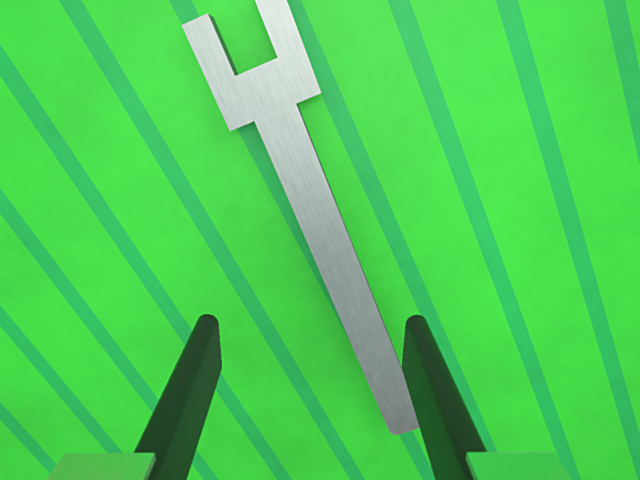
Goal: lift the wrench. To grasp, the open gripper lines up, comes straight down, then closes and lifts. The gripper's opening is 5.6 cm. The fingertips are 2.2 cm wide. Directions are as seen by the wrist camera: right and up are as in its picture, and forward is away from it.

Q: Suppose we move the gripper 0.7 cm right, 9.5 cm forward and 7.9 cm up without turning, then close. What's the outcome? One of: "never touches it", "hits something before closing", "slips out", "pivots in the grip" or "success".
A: hits something before closing
